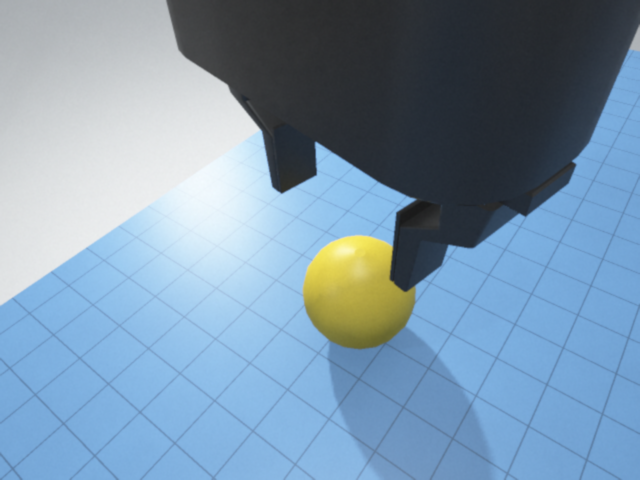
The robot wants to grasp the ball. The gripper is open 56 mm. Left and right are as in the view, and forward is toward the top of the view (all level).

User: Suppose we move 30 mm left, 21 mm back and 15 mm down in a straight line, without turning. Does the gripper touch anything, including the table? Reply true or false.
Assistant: false
